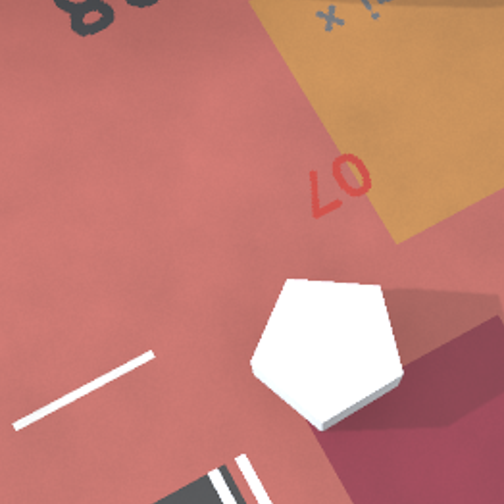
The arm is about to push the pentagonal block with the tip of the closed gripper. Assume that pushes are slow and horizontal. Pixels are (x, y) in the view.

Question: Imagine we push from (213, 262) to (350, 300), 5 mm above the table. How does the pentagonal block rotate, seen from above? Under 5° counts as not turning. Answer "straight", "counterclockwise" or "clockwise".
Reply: clockwise
